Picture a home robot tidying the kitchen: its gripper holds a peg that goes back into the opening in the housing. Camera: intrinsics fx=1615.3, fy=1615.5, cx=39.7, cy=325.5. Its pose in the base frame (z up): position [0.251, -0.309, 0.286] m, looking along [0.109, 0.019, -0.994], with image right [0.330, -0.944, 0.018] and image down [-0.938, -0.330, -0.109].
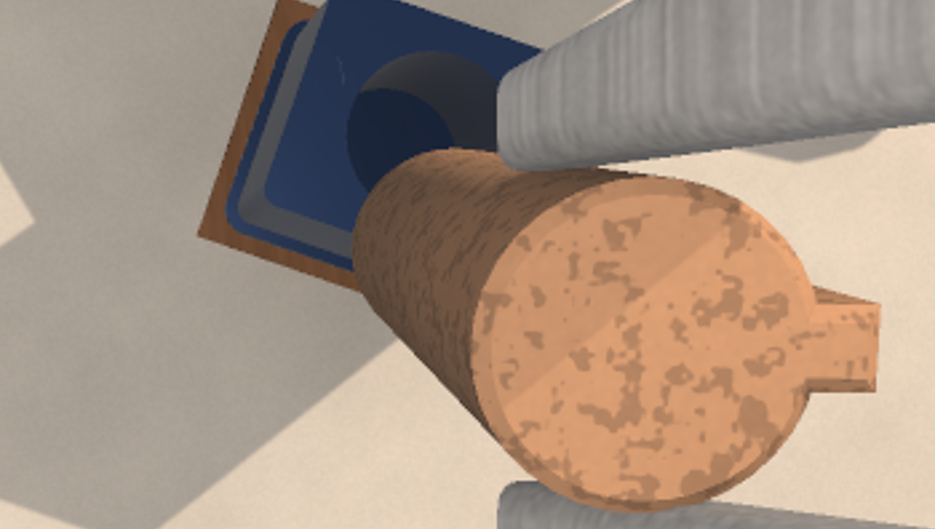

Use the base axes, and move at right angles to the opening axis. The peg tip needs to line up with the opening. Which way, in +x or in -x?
+x

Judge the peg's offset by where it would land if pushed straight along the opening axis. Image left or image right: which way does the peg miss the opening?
Image left

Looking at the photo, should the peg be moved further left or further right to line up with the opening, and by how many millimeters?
Further right, 11.2 mm

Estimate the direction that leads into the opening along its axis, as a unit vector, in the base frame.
[0.12, 0.00, -0.99]

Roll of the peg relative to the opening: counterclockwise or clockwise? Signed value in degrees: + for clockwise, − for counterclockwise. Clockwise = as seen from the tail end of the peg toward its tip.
-19

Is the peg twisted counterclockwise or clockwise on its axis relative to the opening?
Counterclockwise

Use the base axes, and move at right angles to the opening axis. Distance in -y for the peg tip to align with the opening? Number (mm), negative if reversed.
4.0

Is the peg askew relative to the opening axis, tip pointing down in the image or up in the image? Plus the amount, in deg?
Up, 8°

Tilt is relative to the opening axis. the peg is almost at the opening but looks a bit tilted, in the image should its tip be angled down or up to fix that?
its tip should be angled down.

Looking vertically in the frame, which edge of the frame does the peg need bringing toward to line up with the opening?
The top edge
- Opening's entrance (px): (431, 135)
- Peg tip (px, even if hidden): (450, 247)
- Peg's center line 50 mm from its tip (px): (547, 297)
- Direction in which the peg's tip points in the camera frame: [0.09, -0.13, 0.99]
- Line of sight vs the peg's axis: 10°
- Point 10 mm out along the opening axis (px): (446, 127)
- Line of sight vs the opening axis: 14°
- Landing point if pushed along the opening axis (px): (357, 266)
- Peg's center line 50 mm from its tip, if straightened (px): (589, 218)
